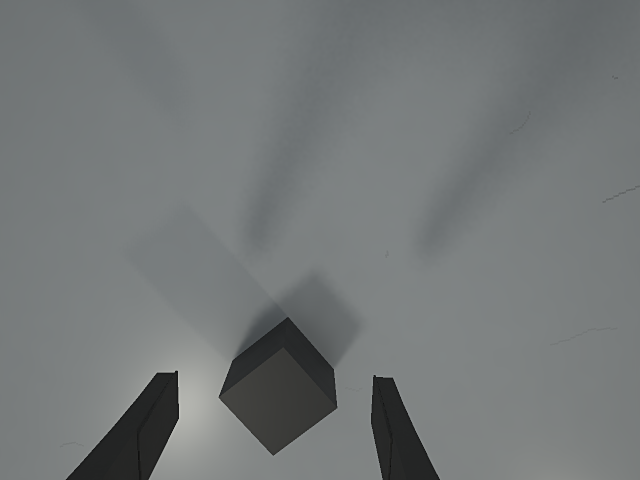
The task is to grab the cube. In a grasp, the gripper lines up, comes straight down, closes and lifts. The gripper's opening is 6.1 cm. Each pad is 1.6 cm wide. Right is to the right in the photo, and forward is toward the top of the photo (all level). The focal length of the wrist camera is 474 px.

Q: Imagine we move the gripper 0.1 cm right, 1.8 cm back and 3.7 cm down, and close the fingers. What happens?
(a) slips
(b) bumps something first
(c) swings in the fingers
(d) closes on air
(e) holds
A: e

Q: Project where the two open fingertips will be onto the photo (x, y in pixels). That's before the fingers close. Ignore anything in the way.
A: (210, 389) and (363, 392)

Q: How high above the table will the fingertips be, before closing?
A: 2.0 cm
